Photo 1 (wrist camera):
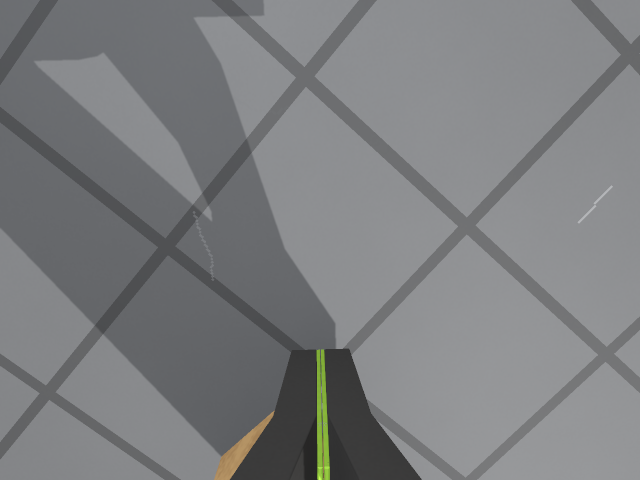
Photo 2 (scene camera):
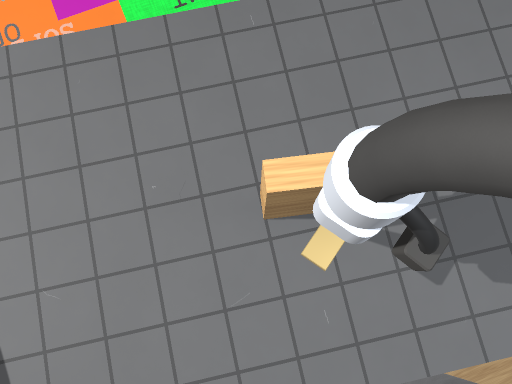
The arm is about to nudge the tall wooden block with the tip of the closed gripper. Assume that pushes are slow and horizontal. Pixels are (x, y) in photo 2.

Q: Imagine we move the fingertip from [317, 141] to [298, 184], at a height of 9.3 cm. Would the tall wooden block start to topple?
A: Yes

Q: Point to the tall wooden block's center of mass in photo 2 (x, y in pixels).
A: [298, 188]
